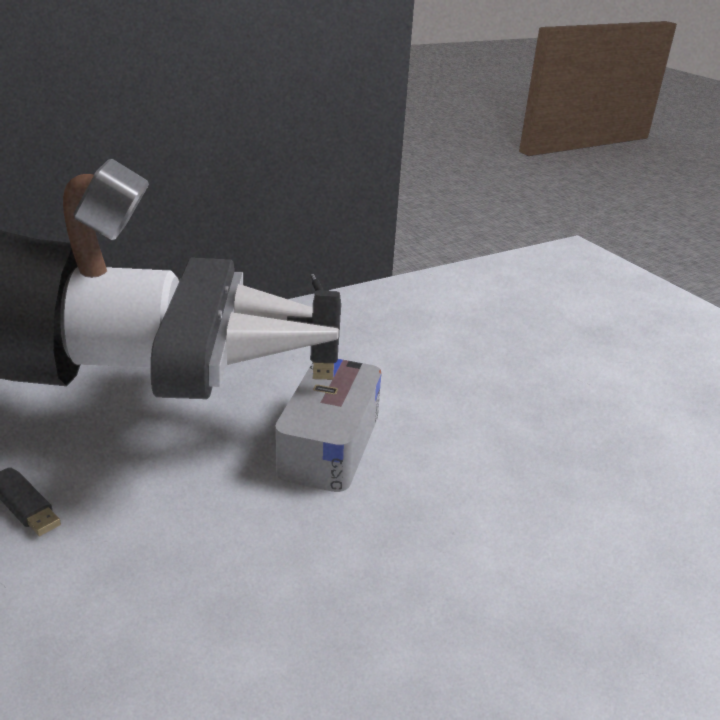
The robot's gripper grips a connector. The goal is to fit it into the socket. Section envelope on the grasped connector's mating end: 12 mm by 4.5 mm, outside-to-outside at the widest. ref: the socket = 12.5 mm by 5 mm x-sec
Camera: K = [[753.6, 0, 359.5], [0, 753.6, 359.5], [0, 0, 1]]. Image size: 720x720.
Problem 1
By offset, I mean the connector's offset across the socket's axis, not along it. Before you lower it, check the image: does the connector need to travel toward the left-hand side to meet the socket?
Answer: No
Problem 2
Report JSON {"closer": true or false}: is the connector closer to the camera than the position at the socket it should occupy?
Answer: {"closer": true}
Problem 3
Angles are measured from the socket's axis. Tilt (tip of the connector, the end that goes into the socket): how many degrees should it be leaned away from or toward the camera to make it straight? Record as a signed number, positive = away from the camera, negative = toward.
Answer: 5°
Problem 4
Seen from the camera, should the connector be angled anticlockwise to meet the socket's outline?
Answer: No
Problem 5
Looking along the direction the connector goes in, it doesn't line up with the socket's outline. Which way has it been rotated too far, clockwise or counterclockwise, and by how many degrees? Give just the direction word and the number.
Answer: counterclockwise 17
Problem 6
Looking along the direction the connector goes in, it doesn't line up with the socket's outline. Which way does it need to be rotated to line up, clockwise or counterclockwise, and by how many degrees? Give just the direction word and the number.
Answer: clockwise 17
